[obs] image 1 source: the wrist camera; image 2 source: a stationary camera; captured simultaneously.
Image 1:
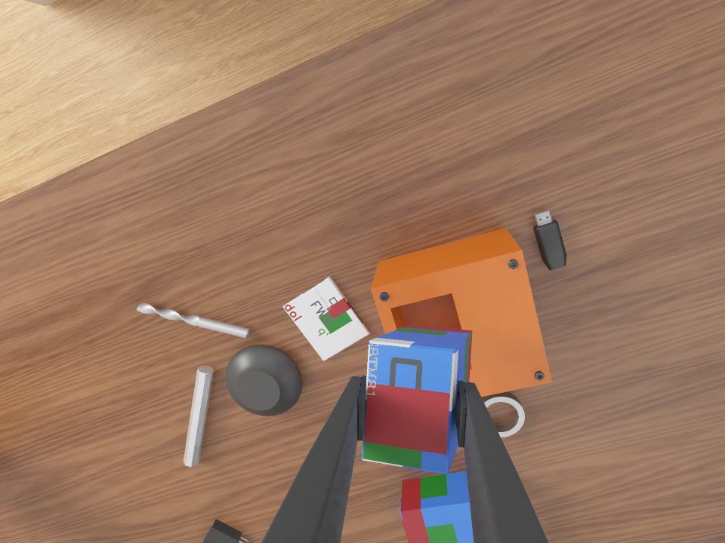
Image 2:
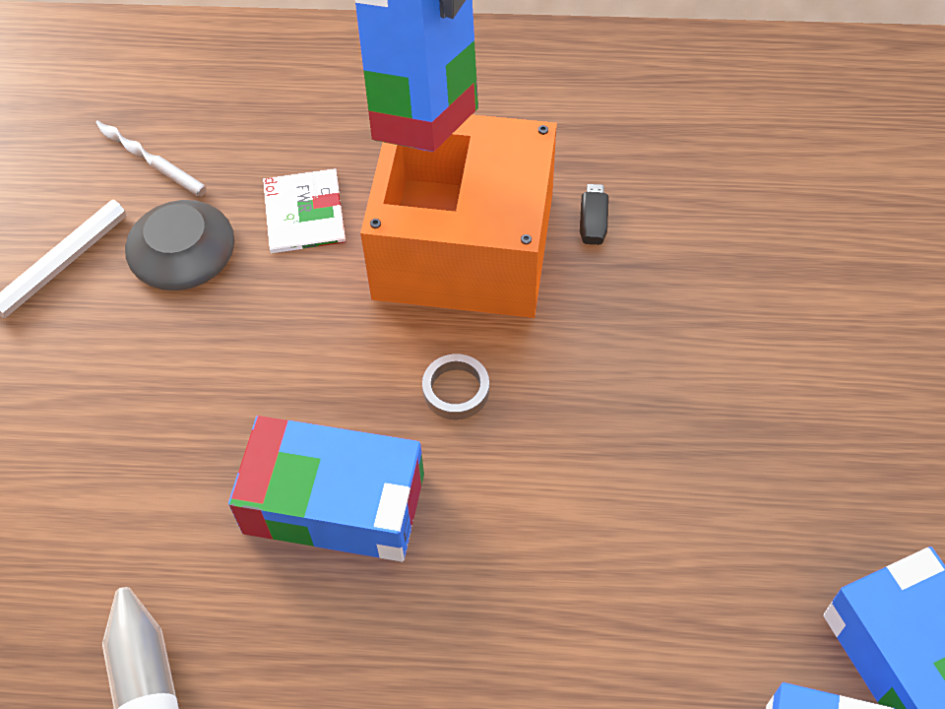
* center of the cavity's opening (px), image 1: (431, 339)
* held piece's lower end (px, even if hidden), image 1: (437, 371)
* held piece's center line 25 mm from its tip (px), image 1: (428, 381)
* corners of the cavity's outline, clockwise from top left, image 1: (390, 308), (451, 293), (472, 369), (413, 382)
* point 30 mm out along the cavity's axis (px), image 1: (433, 366)
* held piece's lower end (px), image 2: (426, 125)
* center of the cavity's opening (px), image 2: (427, 169)
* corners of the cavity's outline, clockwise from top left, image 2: (400, 129), (470, 135), (456, 211), (383, 203)
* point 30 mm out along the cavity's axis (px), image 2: (423, 121)
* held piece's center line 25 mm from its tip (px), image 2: (421, 68)
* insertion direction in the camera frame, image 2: [0.02, 0.52, 0.85]
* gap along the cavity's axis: 30.8 mm
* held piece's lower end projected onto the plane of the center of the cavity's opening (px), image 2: (429, 173)
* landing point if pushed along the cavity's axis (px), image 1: (435, 342)

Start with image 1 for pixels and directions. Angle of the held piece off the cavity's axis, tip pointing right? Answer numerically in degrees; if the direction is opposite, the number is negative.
+9

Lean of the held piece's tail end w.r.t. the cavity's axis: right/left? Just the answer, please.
left

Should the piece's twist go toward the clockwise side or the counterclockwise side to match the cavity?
counterclockwise

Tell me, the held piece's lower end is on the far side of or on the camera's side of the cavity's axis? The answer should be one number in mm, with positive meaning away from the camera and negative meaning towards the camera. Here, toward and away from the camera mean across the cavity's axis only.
+2.1

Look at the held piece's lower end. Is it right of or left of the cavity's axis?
right

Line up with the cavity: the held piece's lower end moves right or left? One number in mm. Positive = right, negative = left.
-1.9

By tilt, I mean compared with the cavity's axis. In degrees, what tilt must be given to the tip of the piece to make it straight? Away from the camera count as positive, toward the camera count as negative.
-19°

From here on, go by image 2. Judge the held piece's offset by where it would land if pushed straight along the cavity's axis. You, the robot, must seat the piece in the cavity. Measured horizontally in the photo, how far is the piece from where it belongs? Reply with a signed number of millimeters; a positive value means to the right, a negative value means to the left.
+0.8 mm

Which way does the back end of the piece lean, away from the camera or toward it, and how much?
Away from the camera, 21 degrees.

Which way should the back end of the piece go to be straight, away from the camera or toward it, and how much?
Toward the camera, 21 degrees.
